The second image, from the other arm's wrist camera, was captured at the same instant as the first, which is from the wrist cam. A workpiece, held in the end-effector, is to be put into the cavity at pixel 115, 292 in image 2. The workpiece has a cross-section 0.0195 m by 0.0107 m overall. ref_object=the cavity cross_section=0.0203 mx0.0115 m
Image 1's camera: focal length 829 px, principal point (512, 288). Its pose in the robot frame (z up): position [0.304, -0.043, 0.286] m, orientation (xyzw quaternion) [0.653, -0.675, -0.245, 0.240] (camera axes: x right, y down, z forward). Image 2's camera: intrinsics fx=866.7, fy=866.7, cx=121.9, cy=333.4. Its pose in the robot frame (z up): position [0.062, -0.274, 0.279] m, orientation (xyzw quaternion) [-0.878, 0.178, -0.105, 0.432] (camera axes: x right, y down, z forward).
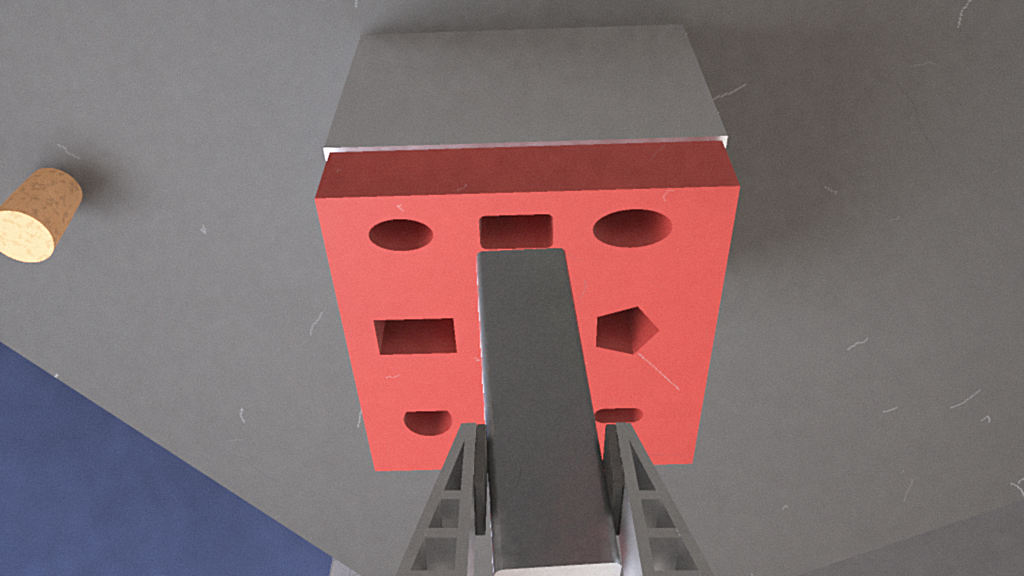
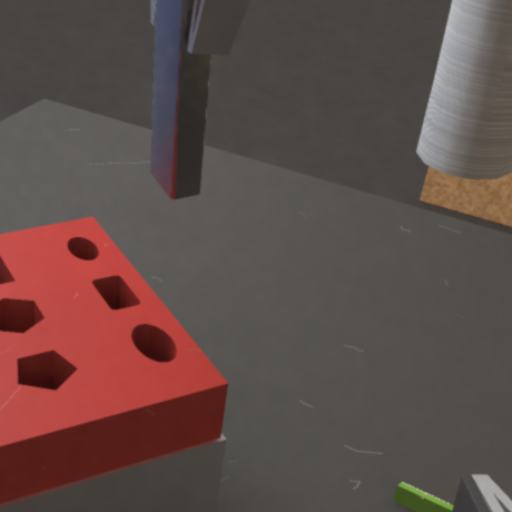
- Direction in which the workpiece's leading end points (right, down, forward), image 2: [-0.01, 0.75, 0.66]
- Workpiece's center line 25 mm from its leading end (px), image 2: (178, 114)
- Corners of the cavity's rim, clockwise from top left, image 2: (90, 280), (119, 274), (142, 304), (112, 311)
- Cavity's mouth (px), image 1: (516, 232)
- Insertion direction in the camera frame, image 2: [-0.03, 0.80, 0.60]

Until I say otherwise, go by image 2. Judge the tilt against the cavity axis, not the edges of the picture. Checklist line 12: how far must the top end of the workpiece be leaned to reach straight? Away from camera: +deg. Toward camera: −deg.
4°

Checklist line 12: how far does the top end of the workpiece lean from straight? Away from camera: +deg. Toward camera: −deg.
-4°
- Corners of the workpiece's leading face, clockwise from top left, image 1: (475, 251), (565, 247), (563, 283), (477, 287)
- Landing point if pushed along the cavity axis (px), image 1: (518, 169)
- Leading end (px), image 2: (174, 182)
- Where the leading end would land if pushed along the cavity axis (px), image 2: (167, 282)

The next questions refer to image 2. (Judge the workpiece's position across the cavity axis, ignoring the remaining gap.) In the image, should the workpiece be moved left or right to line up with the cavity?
Left

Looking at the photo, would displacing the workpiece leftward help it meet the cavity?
Yes

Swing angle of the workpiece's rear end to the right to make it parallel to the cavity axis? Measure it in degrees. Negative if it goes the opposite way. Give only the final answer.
1
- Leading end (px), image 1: (520, 267)

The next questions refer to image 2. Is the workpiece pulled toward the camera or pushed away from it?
pushed

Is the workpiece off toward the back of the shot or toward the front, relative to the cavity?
Toward the back
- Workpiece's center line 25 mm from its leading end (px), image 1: (530, 350)
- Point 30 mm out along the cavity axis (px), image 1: (517, 304)

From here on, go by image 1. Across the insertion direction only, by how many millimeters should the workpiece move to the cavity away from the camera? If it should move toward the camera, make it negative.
+20.0 mm
